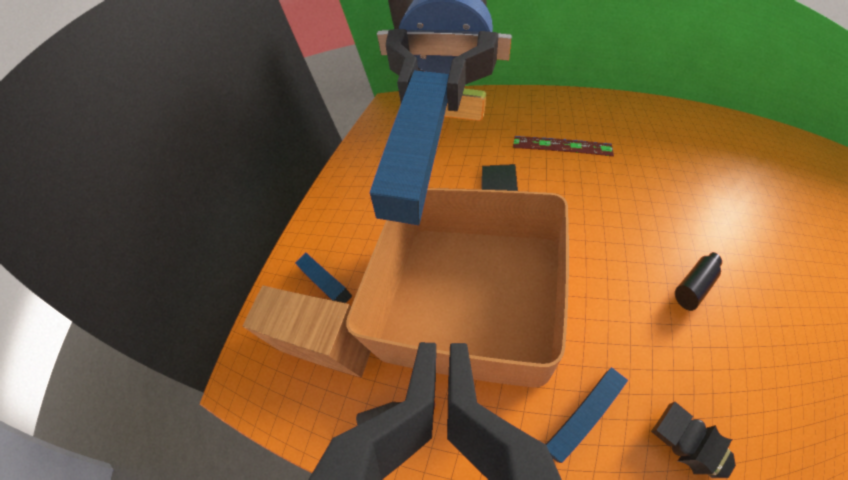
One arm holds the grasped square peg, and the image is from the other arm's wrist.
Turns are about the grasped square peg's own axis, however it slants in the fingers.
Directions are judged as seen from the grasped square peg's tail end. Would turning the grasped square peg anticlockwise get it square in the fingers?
no
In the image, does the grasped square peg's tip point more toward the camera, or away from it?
toward
